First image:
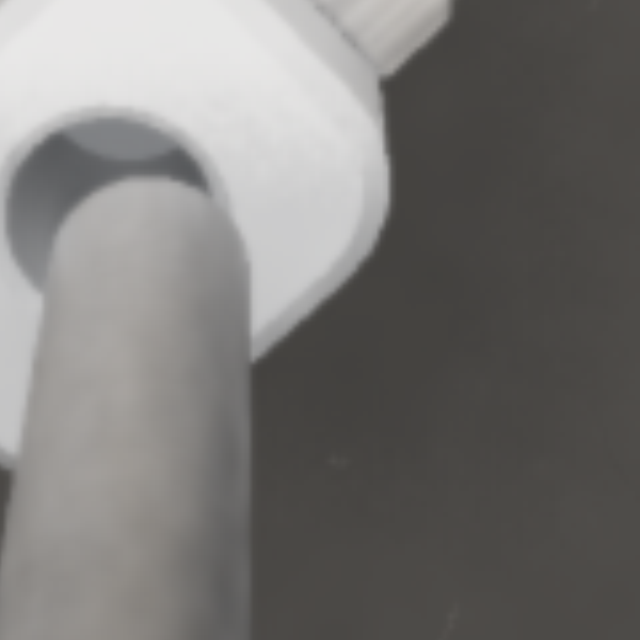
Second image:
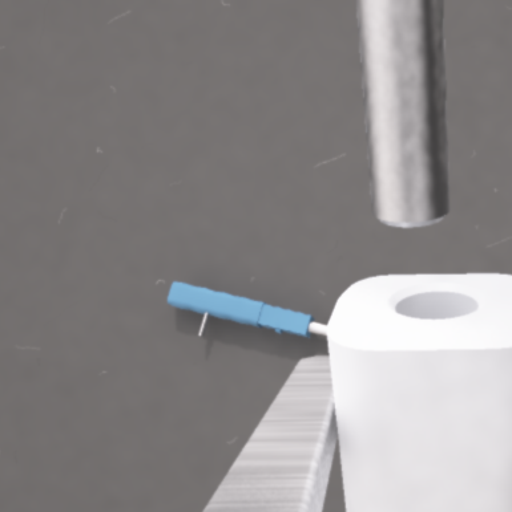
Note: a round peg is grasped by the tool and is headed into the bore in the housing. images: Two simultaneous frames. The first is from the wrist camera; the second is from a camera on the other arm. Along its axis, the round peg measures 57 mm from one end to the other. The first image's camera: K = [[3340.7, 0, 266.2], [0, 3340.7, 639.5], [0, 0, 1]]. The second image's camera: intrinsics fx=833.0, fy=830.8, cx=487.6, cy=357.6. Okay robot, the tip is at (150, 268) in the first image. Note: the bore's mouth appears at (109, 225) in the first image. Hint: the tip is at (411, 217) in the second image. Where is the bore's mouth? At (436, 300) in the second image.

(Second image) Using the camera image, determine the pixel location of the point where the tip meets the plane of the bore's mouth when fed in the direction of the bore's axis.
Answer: (415, 298)

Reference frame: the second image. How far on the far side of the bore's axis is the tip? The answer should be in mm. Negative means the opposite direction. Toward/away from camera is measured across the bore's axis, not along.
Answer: +0.8

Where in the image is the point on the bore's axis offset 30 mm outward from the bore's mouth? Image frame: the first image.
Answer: (82, 451)

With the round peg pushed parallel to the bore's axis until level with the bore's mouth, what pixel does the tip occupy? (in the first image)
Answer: (156, 199)

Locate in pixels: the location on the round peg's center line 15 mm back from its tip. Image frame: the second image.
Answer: (404, 89)

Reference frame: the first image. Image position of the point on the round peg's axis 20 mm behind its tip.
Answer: (137, 426)

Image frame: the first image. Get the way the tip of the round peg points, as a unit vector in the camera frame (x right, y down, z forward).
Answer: [0.00, -0.43, 0.90]

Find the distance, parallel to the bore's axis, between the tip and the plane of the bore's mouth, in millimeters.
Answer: 10.6 mm
